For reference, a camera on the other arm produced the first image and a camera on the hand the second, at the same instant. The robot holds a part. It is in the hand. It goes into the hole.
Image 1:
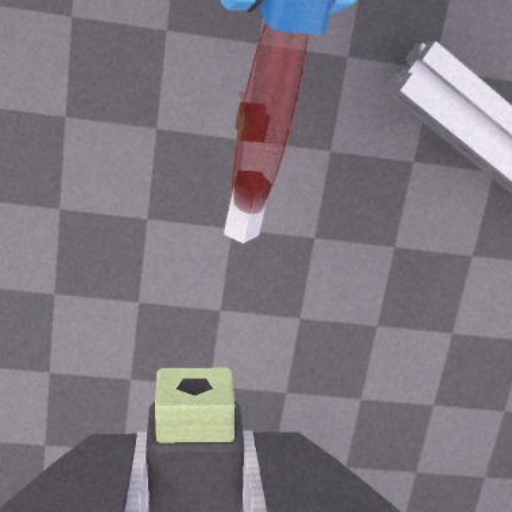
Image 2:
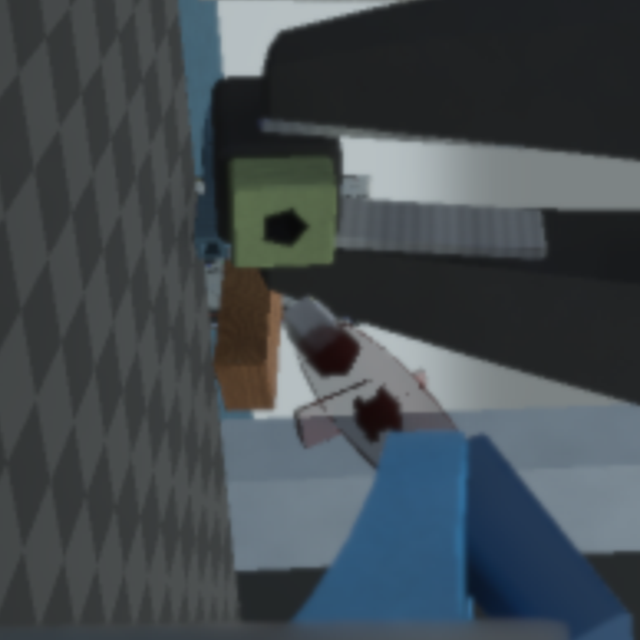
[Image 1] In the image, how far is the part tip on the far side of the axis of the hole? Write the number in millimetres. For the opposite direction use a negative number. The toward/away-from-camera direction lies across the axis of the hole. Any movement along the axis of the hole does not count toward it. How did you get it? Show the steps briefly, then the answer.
Image 1: tip at (240, 231), hole at (194, 385)
Image 2: tip at (303, 317), hole at (284, 228)
Let g be the gap along the axis, d the offset away from image 1's camera, and s the offset to the right in image 1
s ≈ 6.3 mm
In image 1 it looks 20.6 mm out along the axis: 0.86 g + 0.51 d - 0.02 s = 20.6
In image 2 it looks 0.7 mm across the axis (right is positive): -0.99 d + 0.15 s = 0.7
Solving: g = 24.0 mm, d = 0.2 mm
Final answer: 0.2

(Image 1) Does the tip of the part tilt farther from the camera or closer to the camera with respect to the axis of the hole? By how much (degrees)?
Farther, 18°

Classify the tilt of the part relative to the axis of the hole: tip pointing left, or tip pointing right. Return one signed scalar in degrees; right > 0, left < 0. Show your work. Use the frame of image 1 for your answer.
Tip at (240, 231)
20 mm back along its center line: (272, 91)
If it were straight, that would be at (243, 72)
The difference has a component of 26.6 px right
At about 8.52 px/mm, that's 26.6 / 8.52 = 3.1 mm
Its back end leans asin(3.1 / 20) = 9° that way, so its tip points left
Final answer: -9
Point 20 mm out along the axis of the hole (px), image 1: (193, 259)
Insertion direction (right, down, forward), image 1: [0.01, 0.86, 0.51]
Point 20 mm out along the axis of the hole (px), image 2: (298, 340)
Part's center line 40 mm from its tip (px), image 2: (517, 564)
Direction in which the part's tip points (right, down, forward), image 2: [-0.55, -0.38, 0.74]
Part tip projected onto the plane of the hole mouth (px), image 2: (284, 182)
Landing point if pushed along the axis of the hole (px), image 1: (236, 385)

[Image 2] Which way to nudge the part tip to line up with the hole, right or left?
Left
